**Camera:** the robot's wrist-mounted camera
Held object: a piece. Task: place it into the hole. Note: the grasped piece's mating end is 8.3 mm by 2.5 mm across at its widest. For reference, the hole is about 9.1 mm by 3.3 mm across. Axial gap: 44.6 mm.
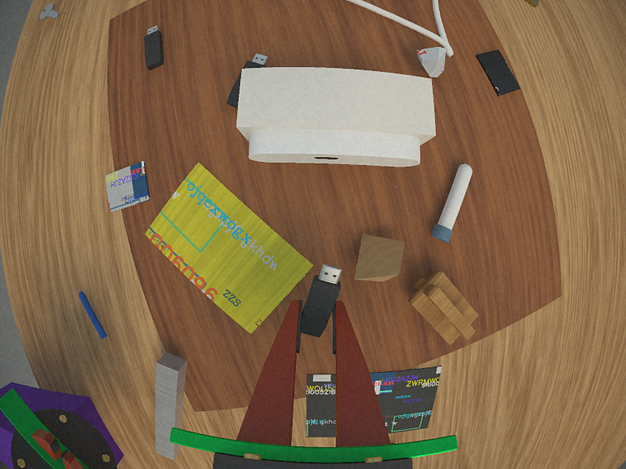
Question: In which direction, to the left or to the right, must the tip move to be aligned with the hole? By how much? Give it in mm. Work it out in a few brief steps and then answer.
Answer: Tip at (332, 266), hole at (326, 158)
Gap along the axis ≈ 44.6 mm
Pushed straight in, it lands at (335, 157)
Its miss has a component of 9.1 px to the right
Scale that way ≈ 2.43 px/mm
Offset = 9.1 / 2.43 = 3.7 mm
Answer: 3.7 mm left
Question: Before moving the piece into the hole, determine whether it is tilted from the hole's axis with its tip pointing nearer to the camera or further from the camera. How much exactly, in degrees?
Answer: 14 degrees nearer
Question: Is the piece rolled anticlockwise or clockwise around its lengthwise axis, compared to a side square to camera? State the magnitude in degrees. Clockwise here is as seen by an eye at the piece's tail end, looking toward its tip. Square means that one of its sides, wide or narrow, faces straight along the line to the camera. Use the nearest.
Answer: 8 degrees clockwise
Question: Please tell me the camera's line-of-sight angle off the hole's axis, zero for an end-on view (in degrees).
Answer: 79
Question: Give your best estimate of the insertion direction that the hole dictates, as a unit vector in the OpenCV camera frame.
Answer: [0.02, -1.00, -0.04]
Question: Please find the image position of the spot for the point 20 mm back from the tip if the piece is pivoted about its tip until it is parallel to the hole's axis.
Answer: (331, 312)
